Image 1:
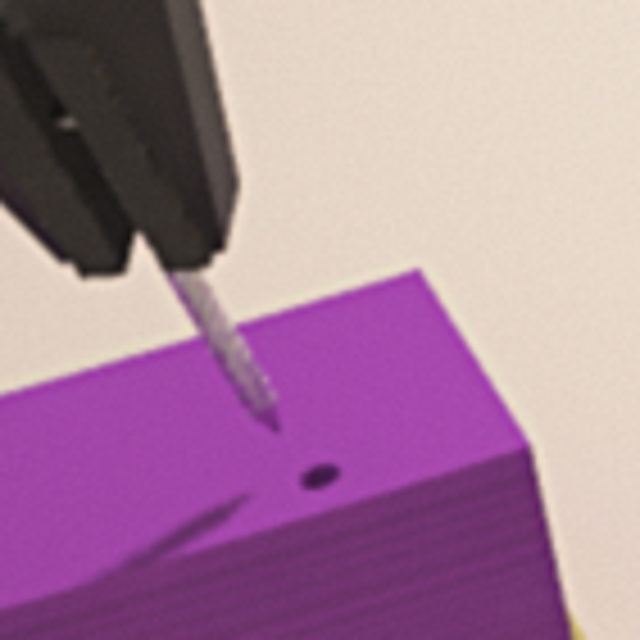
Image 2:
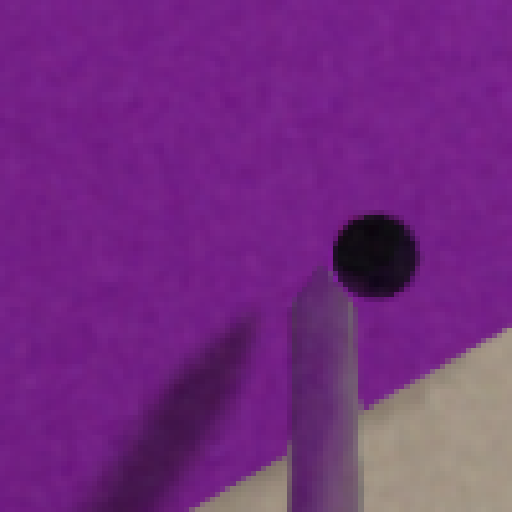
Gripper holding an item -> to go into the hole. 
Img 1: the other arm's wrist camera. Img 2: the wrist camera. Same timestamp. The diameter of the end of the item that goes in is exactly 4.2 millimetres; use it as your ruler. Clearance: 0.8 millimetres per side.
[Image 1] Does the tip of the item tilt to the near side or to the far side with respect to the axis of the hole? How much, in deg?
21° to the far side
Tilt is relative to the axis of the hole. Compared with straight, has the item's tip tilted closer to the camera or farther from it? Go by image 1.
Farther from the camera.
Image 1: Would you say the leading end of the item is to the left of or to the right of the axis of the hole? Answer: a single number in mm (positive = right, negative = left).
-4
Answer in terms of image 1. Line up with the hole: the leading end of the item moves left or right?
right
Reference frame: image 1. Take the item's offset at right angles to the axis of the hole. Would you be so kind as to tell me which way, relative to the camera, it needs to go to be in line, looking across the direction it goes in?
Toward the camera
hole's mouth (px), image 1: (317, 476)
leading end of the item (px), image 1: (277, 432)
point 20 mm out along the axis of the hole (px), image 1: (283, 346)
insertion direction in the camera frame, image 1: [0.21, 0.92, 0.35]
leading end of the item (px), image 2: (321, 269)
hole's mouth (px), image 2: (374, 257)
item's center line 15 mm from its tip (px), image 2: (323, 386)
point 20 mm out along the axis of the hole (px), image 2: (388, 281)
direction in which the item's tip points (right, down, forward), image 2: [-0.02, -0.33, 0.95]
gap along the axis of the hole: 7 mm
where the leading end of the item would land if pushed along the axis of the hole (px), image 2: (319, 261)
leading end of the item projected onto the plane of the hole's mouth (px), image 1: (290, 477)
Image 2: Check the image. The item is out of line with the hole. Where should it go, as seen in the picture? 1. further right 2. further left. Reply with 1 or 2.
1
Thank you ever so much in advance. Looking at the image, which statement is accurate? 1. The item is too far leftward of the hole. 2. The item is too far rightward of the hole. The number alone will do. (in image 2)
1
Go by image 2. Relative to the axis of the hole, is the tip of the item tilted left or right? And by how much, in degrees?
1° right
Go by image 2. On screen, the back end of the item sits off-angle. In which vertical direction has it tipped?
Down
